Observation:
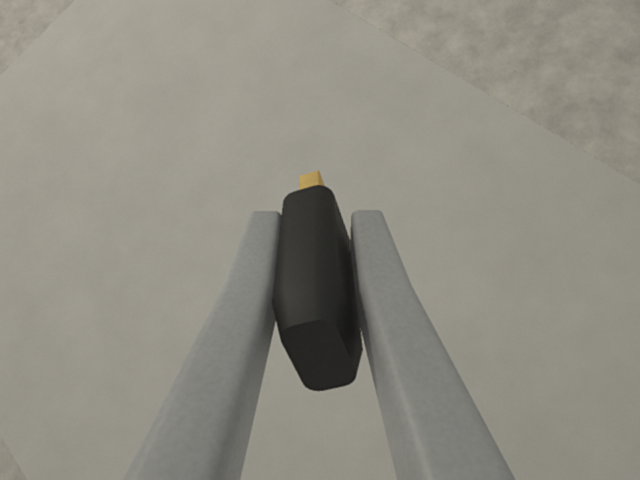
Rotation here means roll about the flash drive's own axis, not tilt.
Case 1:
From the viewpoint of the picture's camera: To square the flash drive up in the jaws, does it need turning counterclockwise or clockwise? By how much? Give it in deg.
clockwise, 18°
